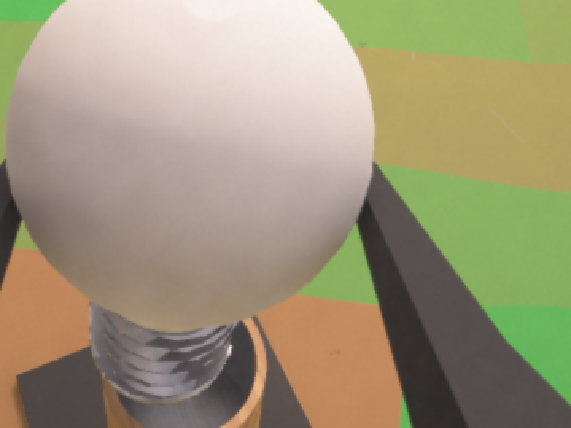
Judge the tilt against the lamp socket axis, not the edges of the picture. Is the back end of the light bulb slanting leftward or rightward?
It slants rightward.
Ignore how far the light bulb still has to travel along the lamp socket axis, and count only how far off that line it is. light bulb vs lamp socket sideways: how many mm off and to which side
4 mm, left
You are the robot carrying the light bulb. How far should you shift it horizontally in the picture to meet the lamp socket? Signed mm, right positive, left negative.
+4 mm
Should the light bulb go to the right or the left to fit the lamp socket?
It should go to the right.
